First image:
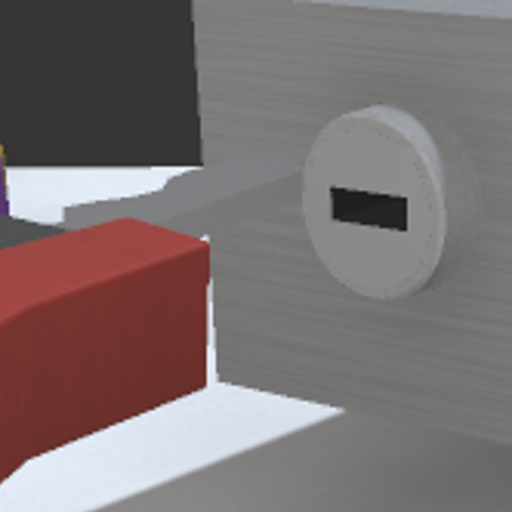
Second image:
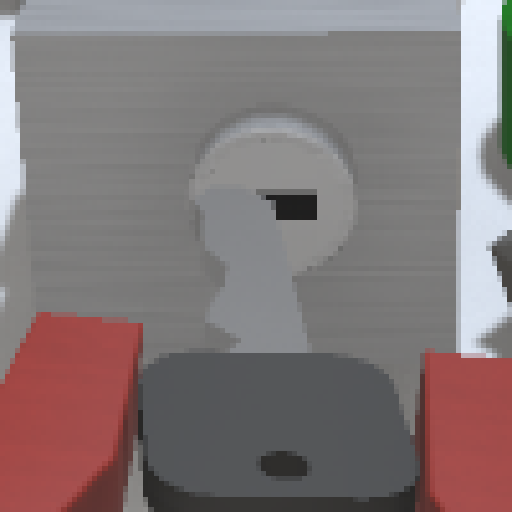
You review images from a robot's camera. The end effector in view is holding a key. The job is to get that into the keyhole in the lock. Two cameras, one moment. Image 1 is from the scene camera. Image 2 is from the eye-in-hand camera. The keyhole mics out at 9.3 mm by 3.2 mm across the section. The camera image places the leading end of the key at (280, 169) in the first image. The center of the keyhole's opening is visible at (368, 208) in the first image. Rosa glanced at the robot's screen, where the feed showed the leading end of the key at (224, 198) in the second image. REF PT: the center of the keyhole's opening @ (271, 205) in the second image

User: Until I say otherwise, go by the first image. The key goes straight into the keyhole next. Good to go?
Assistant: Not yet. Tilt the key's rear end 9° further from the camera, pivoting on its tip. Twist it 6° anticlockwise, as seen from its rear end. Shift the key 6 mm toward the bottom of the picture and 3 mm nearer to the camera. Then guide it straight in.
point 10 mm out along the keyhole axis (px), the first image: (296, 231)
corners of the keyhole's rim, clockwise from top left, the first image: (330, 186), (406, 197), (407, 231), (332, 220)
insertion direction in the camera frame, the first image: [0.69, -0.35, 0.64]
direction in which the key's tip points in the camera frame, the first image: [0.56, -0.37, 0.74]
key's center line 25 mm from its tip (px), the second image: (249, 323)
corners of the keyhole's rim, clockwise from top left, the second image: (226, 191), (316, 192), (317, 219), (227, 218)
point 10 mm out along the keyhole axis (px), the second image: (266, 252)
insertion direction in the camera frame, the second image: [0.13, -0.43, 0.89]
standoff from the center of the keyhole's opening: 7 mm
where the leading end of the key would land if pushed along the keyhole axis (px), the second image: (229, 166)
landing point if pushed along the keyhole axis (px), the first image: (332, 154)
